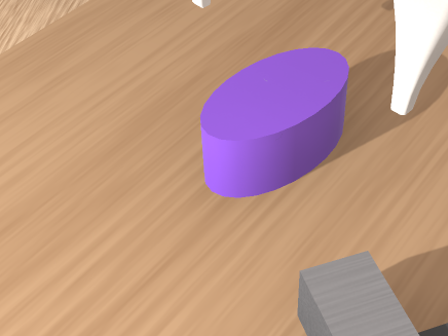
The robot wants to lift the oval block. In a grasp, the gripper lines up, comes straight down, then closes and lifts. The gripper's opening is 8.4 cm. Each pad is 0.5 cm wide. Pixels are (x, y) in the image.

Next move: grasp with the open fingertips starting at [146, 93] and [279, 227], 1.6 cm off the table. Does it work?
No
